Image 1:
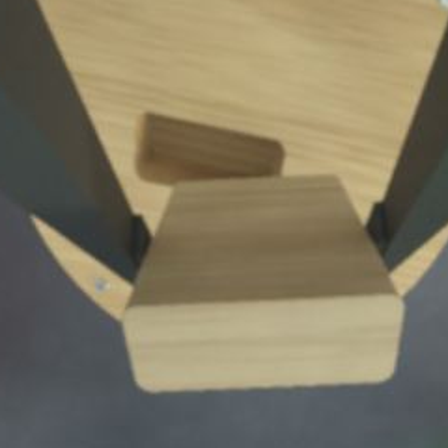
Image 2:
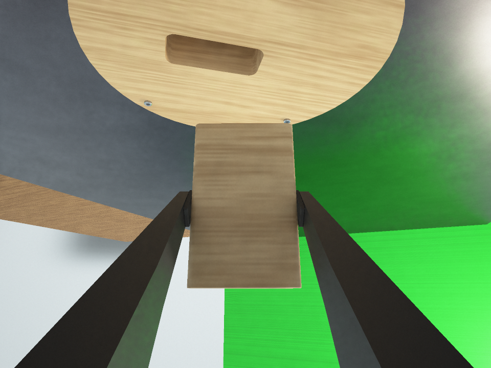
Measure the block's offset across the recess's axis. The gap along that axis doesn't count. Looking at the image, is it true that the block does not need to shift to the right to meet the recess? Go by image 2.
Yes

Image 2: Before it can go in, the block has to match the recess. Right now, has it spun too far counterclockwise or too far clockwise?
counterclockwise

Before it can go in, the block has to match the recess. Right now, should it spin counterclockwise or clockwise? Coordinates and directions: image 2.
clockwise

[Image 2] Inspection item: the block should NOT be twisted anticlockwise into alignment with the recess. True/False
True

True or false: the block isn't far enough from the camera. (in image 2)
False
